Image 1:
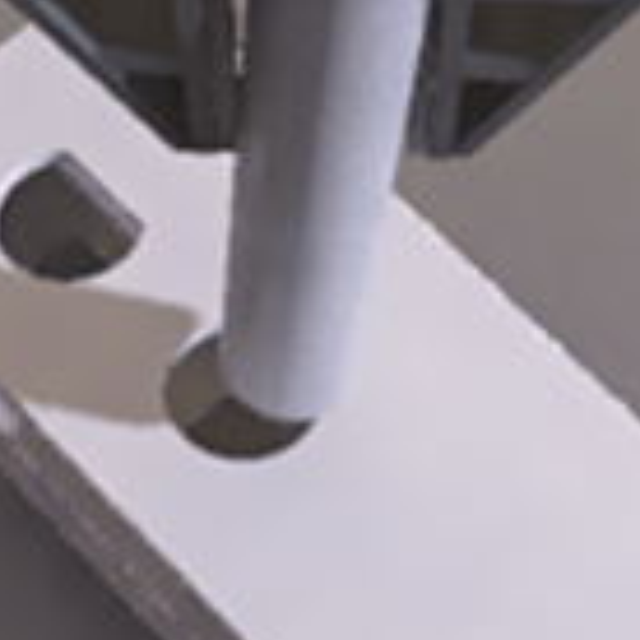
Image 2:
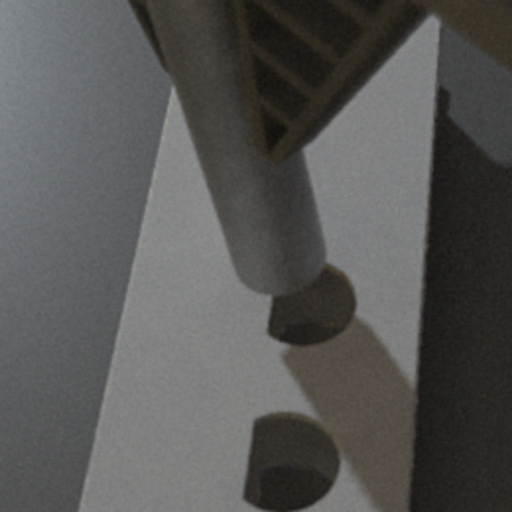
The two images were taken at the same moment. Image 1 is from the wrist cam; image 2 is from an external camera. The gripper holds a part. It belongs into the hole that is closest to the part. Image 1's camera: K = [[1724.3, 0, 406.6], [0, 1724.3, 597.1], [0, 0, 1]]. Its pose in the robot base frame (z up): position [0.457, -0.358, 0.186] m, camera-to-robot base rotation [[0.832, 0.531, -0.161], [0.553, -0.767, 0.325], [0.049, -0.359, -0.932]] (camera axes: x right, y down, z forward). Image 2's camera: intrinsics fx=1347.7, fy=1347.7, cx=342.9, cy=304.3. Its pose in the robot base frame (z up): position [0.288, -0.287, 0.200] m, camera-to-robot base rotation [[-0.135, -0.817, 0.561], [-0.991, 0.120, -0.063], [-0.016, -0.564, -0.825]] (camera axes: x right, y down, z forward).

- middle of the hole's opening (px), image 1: (243, 388)
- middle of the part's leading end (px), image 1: (292, 357)
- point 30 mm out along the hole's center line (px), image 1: (229, 220)
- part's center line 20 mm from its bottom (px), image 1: (310, 230)
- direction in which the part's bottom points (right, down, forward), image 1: [-0.14, 0.43, 0.89]
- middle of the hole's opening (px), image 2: (304, 301)
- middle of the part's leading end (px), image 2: (280, 257)
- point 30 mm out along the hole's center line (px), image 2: (295, 174)
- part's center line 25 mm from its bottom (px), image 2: (248, 145)
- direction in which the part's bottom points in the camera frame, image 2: [0.13, 0.57, 0.81]
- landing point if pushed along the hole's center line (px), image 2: (282, 282)
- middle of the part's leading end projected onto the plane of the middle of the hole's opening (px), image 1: (293, 388)

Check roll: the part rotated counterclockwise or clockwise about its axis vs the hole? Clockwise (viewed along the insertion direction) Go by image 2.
clockwise

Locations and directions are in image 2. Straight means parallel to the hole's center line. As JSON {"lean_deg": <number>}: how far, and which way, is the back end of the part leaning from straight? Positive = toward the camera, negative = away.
{"lean_deg": -2}

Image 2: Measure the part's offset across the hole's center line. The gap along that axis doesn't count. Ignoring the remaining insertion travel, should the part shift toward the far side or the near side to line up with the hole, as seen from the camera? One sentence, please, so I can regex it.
It should shift toward the near side.

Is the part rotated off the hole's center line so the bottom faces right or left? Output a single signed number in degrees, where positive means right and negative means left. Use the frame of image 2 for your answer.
7

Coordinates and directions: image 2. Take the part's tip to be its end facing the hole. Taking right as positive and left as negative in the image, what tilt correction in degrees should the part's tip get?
-7°

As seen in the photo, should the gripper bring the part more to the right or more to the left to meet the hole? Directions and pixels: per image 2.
It should bring it more to the right.
